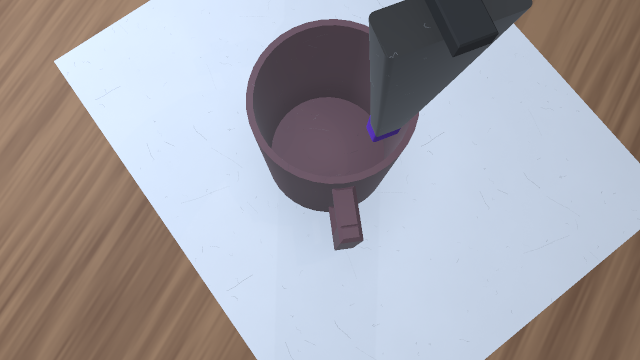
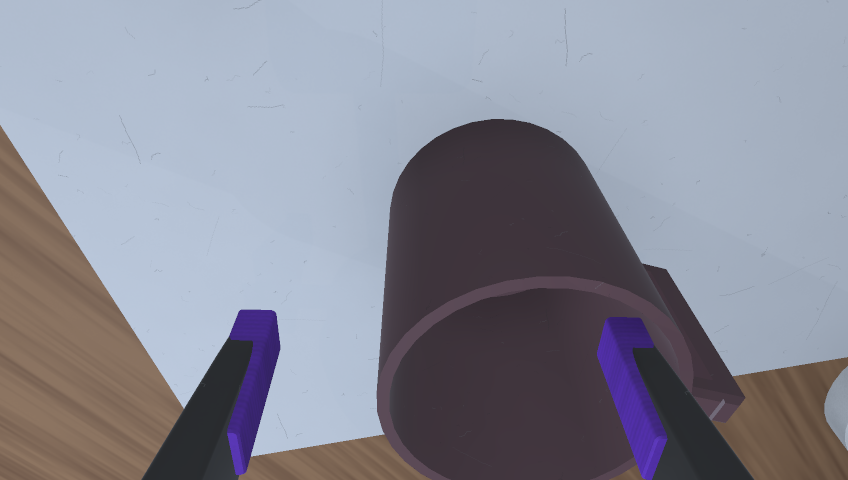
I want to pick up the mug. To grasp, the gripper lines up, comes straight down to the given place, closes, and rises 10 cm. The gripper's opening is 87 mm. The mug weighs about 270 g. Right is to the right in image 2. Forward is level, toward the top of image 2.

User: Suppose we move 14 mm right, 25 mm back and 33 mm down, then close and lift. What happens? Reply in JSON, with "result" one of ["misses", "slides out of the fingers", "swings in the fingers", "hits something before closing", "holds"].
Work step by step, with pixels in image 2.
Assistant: Open fingertips: [349, 320] and [604, 325]
Their height above the table: 63 mm
Way in: a finger hits the mug at [680, 404].
Answer: {"result": "hits something before closing"}
